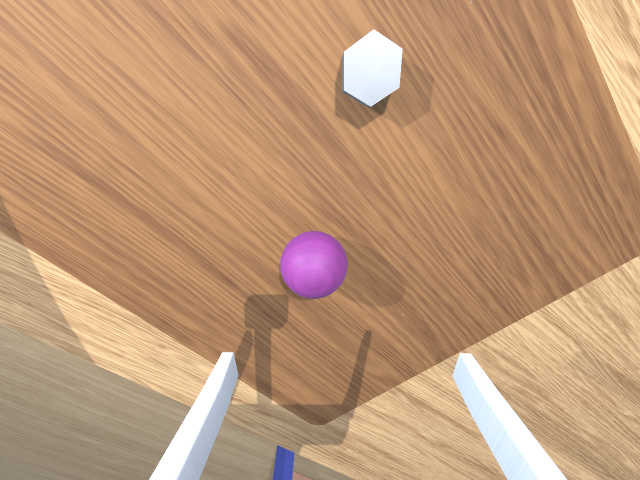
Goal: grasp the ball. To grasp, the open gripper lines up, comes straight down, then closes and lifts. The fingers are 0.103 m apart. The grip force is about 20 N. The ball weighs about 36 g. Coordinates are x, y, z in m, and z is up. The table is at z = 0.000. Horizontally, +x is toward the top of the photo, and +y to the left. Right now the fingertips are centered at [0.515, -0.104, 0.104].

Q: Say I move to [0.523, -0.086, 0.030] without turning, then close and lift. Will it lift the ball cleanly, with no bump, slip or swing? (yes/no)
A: yes

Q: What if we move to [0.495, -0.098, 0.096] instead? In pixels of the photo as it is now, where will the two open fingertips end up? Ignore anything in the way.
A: [235, 375] and [429, 376]

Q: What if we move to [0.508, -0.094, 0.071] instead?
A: [236, 323] and [410, 324]

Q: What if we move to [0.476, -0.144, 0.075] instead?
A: [320, 367] and [484, 368]

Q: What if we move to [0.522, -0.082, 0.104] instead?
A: [185, 353] and [410, 354]
